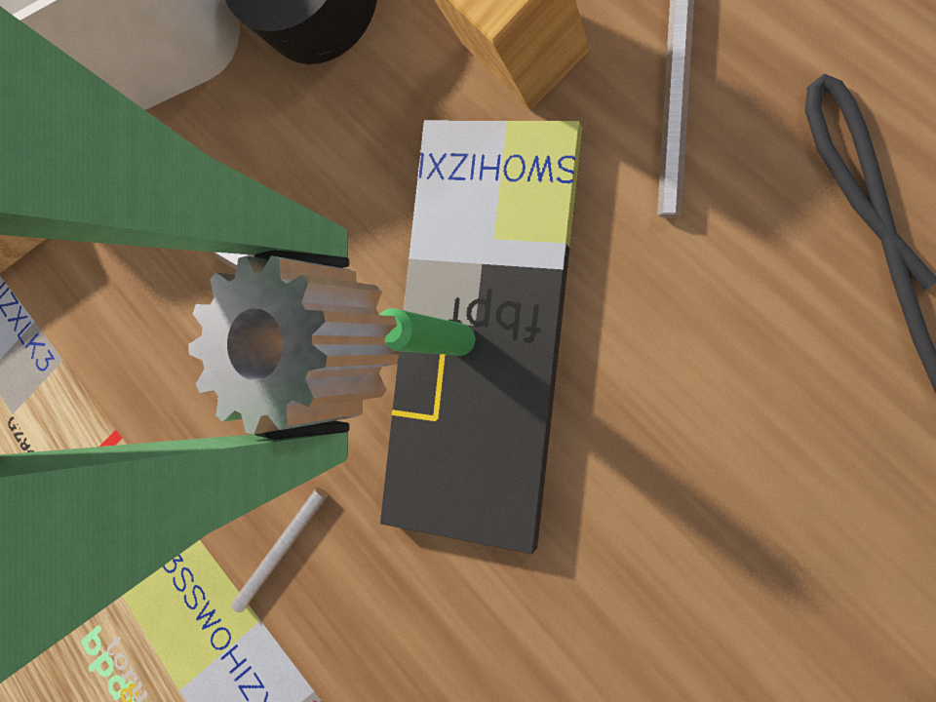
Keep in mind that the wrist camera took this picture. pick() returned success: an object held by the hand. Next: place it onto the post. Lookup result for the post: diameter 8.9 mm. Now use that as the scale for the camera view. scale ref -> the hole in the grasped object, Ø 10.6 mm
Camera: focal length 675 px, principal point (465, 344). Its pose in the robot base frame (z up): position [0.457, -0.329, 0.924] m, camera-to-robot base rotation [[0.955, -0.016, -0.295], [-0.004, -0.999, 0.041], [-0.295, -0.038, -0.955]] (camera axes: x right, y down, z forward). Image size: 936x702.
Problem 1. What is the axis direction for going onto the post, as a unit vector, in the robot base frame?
[0.00, 0.00, -1.00]

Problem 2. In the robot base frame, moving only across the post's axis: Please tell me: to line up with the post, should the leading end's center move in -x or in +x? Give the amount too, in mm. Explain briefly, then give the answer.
Move down in the image ≈ -4.1 mm, along [-0.12, -0.99, 0.00]
Move away from the camera ≈ 0.7 mm, along [-0.99, 0.12, 0.00]
x: -4.1 × -0.12 + 0.7 × -0.99 = -0.2 mm
Final answer: -x, 0.2 mm

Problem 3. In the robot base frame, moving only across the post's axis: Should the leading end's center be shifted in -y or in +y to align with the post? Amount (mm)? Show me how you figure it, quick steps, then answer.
Move down in the image ≈ -4.1 mm, along [-0.12, -0.99, 0.00]
Move away from the camera ≈ 0.7 mm, along [-0.99, 0.12, 0.00]
y: -4.1 × -0.99 + 0.7 × 0.12 = 4.1 mm
Final answer: +y, 4.1 mm

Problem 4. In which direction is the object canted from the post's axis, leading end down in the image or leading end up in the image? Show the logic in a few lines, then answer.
Leading end at (333, 344)
10 mm back along its center line: (295, 344)
If it were straight, that would be at (302, 341)
The difference has a component of 3.3 px down in the image
At about 6.33 px/mm, that's 3.3 / 6.33 = 0.5 mm
Its tail end leans asin(0.5 / 10) = 3° that way, so its leading end points up in the image
Final answer: Up

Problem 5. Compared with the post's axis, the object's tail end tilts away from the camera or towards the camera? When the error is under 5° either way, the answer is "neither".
Away

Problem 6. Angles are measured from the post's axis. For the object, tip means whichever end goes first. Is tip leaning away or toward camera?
toward

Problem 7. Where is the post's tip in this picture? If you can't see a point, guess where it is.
(389, 328)

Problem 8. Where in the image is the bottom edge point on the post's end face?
(387, 342)

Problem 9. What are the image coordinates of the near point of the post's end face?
(401, 330)

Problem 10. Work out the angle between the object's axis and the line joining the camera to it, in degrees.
36°

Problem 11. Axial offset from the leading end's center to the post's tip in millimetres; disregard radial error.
24.2 mm

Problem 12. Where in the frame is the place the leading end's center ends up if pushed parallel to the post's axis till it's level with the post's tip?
(389, 348)

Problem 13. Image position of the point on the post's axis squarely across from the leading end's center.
(332, 320)
